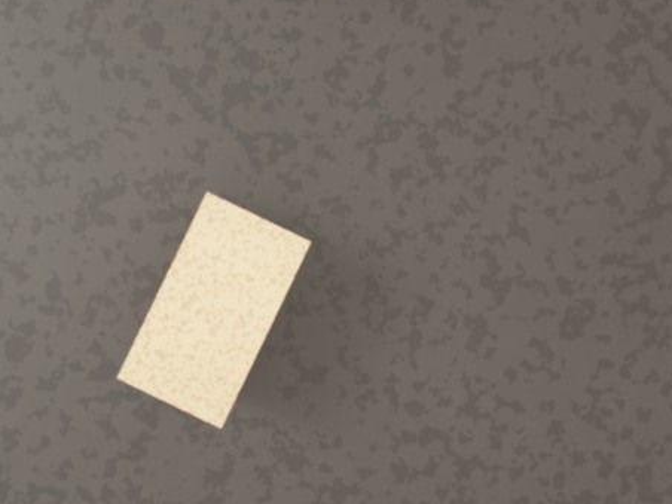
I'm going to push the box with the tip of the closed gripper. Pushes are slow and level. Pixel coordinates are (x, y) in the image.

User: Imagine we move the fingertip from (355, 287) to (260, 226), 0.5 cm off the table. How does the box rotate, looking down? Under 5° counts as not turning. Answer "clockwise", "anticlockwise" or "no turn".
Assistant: anticlockwise
